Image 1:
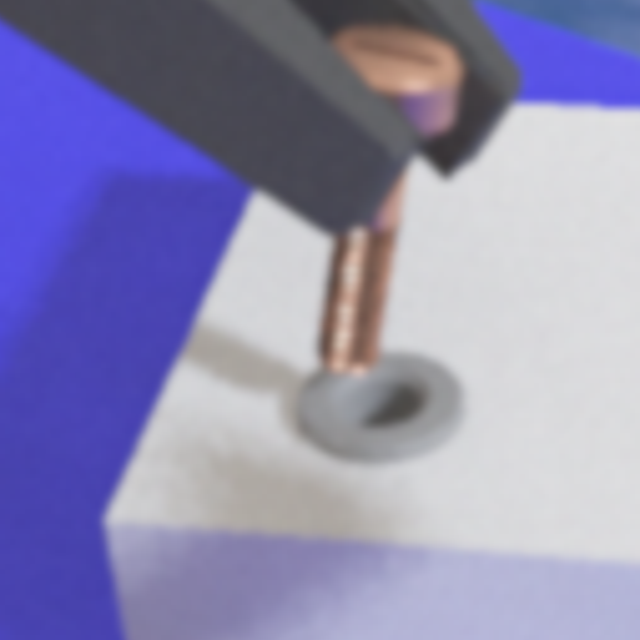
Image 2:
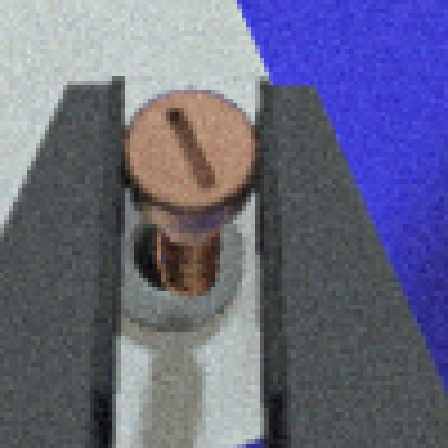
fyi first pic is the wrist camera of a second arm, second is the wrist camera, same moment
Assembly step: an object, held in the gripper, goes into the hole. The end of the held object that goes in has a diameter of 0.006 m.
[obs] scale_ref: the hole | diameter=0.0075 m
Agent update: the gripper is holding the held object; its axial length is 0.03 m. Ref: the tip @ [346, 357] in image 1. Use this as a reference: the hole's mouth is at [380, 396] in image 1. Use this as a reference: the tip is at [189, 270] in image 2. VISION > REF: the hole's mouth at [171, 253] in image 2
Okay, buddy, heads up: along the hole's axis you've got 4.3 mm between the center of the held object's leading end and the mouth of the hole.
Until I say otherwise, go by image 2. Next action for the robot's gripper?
Tilt the object's upper end 9° right and 7° down in the image, pivoting on its tip. Shift the object 1.2 mm left and 2.6 mm up in the image. Then slide it straight in.
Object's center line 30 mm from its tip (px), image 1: [394, 54]
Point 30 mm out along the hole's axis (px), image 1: [359, 107]
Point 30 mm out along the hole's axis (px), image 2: [225, 177]
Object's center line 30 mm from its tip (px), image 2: [190, 148]
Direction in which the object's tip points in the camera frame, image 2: [-0.02, 0.38, 0.92]
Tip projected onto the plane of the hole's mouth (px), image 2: [183, 279]
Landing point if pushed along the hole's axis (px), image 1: [349, 395]
